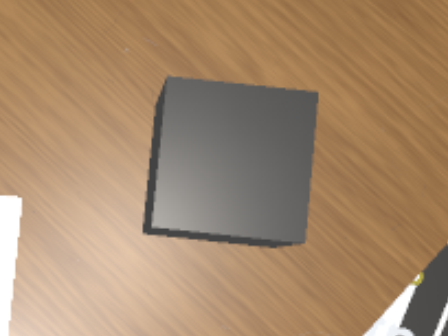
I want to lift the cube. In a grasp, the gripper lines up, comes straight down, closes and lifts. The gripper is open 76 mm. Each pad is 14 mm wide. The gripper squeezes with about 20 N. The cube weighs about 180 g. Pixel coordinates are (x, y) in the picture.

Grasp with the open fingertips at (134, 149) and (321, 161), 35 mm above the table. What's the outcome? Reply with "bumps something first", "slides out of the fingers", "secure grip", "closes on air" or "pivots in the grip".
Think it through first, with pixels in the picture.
Way in: clear.
The fingers overlap it by 23 mm from their tips.
Width at the pads: 58 mm
Once gripped, the pads press on it head-on.
Weight: about 180 g
Center of mass: (223, 168), 5 mm horizontally from the middle of where it's gripped
The pads can hold that.
Answer: secure grip
